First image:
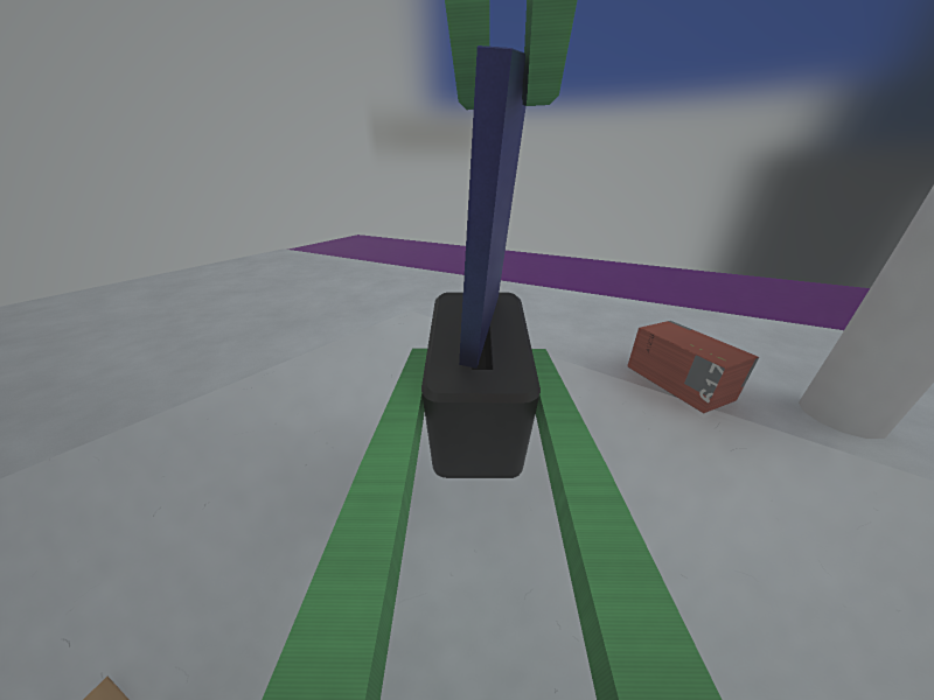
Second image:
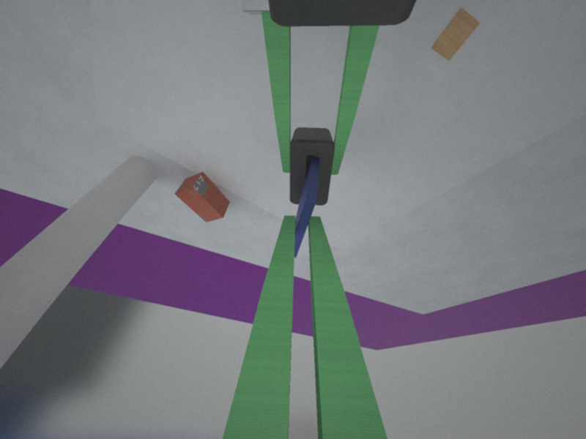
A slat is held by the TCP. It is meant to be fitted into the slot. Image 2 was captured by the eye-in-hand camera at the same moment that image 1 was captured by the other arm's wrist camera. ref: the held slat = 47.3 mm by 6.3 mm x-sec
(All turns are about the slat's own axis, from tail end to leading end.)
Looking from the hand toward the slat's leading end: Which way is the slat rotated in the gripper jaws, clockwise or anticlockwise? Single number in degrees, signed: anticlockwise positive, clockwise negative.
-13
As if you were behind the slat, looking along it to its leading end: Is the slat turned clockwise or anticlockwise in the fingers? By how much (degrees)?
Clockwise, 13°
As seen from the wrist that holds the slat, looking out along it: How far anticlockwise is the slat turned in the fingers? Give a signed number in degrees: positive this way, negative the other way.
-13
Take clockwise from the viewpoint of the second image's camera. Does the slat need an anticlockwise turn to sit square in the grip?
Yes
